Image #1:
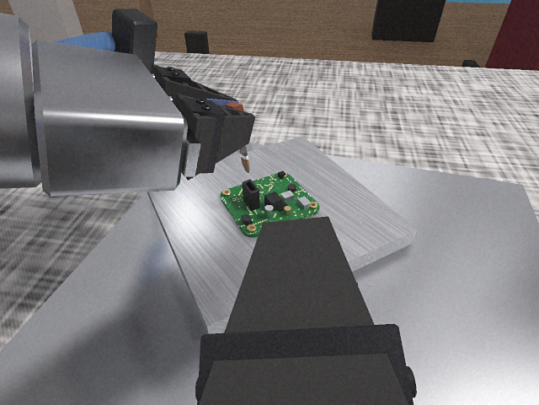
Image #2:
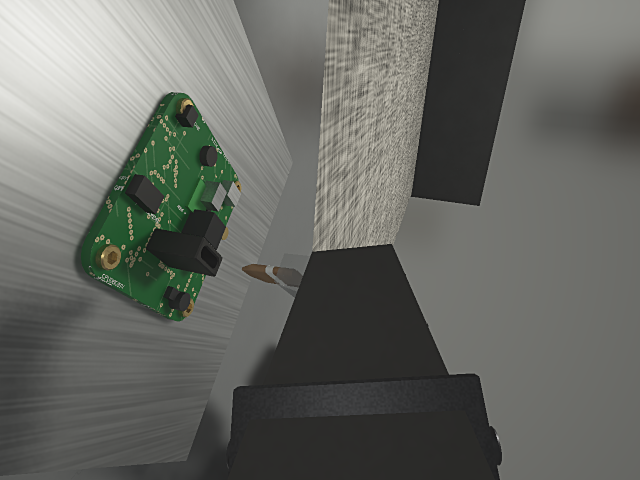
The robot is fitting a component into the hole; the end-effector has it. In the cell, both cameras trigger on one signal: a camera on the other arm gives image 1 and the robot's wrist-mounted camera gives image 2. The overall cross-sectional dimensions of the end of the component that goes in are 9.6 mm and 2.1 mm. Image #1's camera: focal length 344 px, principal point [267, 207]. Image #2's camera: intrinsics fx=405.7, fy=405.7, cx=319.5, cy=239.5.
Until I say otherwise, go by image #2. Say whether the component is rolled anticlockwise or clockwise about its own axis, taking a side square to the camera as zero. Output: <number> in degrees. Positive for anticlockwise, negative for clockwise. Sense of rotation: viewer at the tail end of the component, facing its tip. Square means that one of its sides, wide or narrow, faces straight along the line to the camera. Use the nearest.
-19
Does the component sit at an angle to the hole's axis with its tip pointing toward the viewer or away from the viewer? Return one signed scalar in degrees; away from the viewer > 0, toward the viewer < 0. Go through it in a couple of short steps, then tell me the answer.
If it were straight, the component would be seen about 66° from end-on
It's seen about 50° from end-on
Its tail end leans 66 - 50 = 16° toward the viewer, so its tip points away from the viewer
Answer: 16
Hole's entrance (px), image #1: [250, 185]
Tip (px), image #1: [247, 171]
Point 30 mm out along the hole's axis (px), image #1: [248, 148]
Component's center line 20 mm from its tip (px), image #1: [241, 142]
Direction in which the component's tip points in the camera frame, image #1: [0.16, 0.87, 0.46]
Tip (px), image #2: [246, 271]
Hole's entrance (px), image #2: [210, 258]
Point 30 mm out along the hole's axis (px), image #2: [307, 277]
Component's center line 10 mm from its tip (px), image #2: [275, 275]
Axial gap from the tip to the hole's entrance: 12.4 mm
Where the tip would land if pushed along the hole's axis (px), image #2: [208, 263]
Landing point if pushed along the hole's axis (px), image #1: [248, 186]
